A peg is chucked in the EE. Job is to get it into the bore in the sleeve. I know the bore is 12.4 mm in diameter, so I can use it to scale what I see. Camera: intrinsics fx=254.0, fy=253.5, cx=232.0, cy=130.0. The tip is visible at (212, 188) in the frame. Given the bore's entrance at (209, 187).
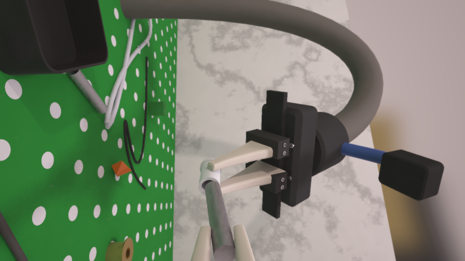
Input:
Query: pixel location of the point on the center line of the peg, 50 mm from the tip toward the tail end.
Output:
(220, 230)
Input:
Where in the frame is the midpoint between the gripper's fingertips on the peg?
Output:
(222, 230)
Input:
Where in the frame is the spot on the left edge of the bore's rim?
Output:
(201, 186)
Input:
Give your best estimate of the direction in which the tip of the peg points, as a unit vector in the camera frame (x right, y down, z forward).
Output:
[-0.17, -0.28, 0.94]
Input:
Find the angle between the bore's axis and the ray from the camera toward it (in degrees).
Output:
29 deg
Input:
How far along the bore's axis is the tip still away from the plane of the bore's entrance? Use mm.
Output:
3 mm
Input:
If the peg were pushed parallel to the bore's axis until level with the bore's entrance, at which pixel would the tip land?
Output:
(212, 186)
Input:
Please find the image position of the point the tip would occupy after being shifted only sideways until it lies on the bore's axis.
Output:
(209, 189)
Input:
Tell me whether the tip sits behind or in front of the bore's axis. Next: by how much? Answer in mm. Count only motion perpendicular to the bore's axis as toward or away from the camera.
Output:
In front, 1 mm
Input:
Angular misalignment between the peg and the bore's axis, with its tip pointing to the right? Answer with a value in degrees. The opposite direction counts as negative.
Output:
-7
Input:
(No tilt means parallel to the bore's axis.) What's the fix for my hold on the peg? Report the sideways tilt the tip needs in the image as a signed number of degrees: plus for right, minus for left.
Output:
7°
